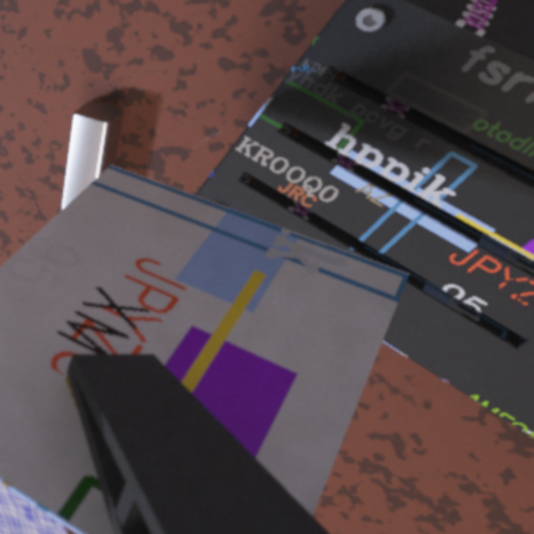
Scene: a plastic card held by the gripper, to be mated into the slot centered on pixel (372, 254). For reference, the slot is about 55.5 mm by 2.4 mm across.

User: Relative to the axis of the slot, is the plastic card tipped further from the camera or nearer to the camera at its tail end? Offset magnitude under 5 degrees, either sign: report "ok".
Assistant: ok
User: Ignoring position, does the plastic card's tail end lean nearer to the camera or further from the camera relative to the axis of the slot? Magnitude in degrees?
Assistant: Nearer, 1 degree
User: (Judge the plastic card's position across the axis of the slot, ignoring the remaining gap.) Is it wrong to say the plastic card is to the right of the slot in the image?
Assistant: Yes
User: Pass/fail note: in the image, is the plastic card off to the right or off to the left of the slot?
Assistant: Off to the left
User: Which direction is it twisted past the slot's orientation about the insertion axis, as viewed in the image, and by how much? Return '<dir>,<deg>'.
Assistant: counterclockwise,15
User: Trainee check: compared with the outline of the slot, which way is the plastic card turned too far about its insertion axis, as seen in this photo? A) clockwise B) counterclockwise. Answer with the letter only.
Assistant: B
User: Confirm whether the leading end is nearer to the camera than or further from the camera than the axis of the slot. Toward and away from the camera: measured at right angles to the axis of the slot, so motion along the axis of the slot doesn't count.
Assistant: Nearer
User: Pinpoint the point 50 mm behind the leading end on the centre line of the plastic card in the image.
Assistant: [143, 352]
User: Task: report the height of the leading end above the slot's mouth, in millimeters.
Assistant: 18.1 mm
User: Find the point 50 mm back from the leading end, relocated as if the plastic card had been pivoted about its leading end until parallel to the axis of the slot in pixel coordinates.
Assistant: [139, 356]
